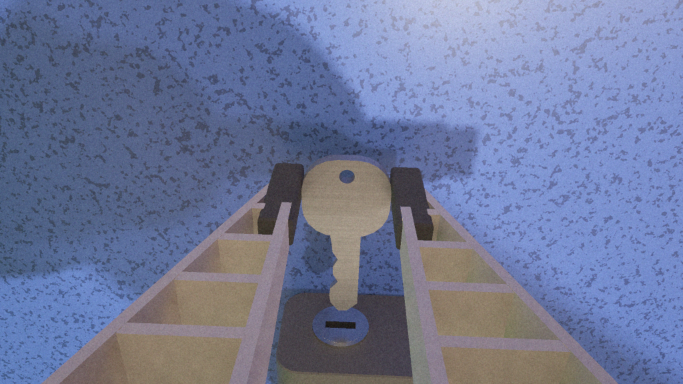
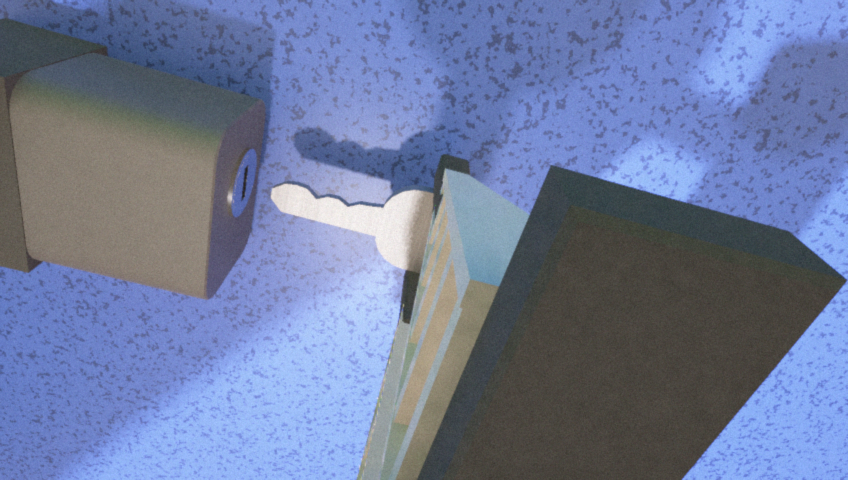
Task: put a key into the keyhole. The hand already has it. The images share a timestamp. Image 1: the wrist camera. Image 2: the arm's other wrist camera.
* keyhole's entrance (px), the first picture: (340, 325)
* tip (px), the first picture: (342, 307)
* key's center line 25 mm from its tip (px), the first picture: (344, 240)
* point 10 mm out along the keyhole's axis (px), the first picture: (341, 300)
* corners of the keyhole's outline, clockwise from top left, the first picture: (325, 321), (355, 322), (355, 329), (325, 327)
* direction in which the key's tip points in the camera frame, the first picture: [-0.02, 0.87, 0.50]
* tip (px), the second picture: (272, 191)
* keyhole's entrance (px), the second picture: (244, 183)
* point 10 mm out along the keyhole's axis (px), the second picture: (284, 193)
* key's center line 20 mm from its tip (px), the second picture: (351, 212)
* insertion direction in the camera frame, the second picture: [-0.96, -0.25, -0.10]
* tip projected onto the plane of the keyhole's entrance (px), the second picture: (244, 184)
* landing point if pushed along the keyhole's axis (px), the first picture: (341, 324)

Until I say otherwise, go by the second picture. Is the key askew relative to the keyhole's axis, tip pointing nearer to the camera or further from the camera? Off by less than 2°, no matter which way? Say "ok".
ok

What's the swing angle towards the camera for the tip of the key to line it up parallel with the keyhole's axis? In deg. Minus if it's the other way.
0

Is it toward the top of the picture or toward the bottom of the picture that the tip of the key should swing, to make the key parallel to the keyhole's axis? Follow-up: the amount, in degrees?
0°

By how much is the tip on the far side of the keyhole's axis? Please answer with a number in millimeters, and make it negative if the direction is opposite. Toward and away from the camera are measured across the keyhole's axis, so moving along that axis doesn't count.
0.2
